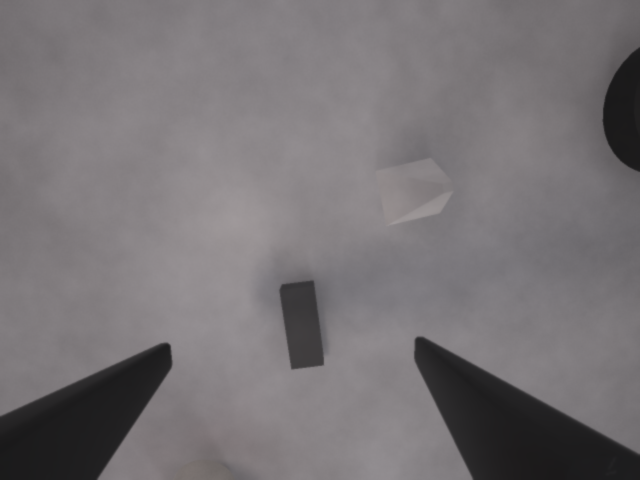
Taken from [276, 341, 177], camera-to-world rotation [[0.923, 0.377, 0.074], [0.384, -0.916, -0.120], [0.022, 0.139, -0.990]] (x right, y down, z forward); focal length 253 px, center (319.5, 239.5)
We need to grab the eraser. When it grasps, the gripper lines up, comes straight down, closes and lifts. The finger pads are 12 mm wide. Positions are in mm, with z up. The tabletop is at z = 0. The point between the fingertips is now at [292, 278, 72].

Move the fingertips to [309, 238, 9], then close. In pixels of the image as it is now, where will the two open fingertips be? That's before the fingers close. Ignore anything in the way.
[226, 359] and [377, 355]

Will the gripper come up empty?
No.

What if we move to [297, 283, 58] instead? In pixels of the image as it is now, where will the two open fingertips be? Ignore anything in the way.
[199, 332] and [415, 327]

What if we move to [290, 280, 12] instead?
[219, 299] and [378, 296]

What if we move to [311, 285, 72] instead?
[218, 354] and [459, 348]

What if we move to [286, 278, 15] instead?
[210, 301] and [373, 298]

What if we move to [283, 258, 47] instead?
[169, 353] and [367, 348]

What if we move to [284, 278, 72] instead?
[153, 348] and [397, 342]

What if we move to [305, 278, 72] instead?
[199, 364] and [439, 358]
